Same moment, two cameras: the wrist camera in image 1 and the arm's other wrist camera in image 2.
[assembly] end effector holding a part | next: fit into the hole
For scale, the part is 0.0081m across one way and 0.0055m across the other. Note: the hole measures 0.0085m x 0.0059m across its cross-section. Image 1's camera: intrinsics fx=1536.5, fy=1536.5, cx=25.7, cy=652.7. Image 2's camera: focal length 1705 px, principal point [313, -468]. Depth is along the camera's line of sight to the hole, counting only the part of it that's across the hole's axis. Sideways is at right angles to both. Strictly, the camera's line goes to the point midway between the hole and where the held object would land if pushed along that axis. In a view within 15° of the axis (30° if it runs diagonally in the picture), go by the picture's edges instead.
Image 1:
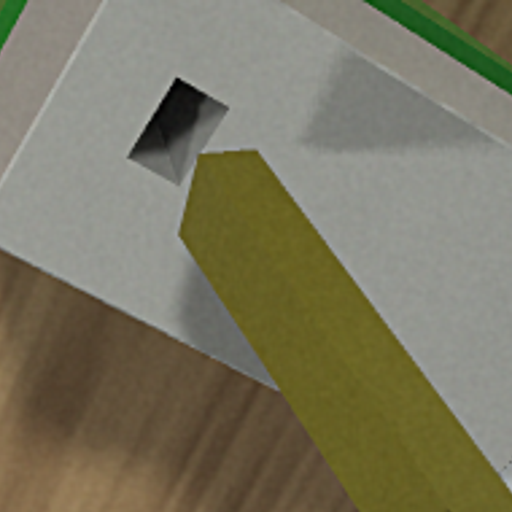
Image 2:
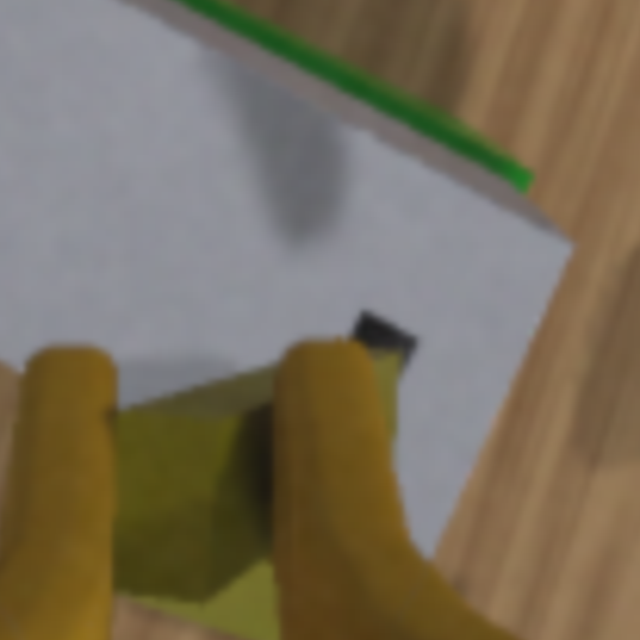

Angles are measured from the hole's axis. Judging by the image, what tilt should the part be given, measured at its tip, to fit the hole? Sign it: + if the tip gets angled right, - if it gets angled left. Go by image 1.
10°
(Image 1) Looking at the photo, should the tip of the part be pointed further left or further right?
It should be pointed further right.
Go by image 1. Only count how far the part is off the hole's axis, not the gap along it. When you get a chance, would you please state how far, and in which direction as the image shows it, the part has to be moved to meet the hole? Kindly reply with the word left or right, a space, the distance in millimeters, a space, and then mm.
left 1.3 mm
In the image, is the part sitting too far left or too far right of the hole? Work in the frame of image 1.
Right
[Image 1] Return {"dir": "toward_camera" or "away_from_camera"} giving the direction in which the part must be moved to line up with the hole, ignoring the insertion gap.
{"dir": "toward_camera"}
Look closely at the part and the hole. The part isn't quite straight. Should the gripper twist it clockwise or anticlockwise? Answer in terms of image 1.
clockwise
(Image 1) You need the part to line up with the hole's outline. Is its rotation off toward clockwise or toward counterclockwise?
It's off toward counterclockwise.
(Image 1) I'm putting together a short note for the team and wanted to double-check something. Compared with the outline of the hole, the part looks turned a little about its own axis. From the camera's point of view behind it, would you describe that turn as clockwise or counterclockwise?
Counterclockwise
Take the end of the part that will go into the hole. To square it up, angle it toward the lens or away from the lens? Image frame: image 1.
Away from the lens
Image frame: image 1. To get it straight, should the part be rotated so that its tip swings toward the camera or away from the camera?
Away from the camera
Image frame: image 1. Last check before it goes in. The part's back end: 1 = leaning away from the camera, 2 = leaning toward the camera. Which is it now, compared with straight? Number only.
1
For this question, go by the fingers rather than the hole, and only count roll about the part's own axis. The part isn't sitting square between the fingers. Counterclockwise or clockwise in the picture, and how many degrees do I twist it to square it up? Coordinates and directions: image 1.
Counterclockwise, 6°
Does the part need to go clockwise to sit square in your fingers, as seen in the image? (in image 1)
No
